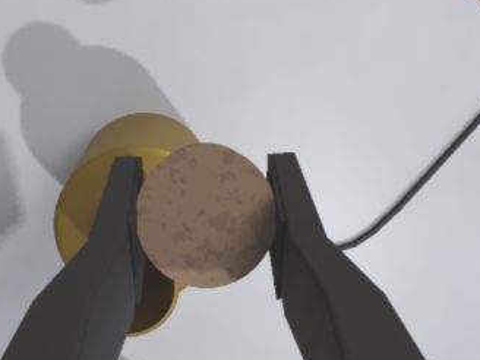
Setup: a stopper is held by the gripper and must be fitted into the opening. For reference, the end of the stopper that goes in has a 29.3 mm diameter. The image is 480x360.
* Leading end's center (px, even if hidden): [205, 188]
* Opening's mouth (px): [125, 288]
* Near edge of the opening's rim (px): [127, 241]
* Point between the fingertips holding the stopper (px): [205, 192]
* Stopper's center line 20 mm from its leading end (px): [205, 199]
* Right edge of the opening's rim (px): [174, 289]
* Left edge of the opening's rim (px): [76, 286]
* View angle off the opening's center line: 29 deg
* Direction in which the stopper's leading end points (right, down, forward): [0.01, 0.08, 1.00]
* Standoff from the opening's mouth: 2.6 mm
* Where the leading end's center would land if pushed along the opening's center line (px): [204, 185]
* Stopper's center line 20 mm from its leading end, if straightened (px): [209, 215]

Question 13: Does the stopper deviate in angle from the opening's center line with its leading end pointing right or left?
Right

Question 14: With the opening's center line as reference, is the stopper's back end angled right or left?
Left

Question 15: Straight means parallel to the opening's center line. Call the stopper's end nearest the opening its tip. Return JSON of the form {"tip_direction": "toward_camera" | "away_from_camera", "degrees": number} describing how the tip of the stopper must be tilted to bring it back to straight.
{"tip_direction": "toward_camera", "degrees": 11}

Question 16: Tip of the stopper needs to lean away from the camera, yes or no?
No

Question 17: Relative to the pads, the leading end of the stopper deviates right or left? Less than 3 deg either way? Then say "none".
none

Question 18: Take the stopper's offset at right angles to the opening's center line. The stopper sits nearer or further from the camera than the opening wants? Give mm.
Nearer, 32.9 mm.

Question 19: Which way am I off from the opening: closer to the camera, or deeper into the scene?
Closer to the camera.

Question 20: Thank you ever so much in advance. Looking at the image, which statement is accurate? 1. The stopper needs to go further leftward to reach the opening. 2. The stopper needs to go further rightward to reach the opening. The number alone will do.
1
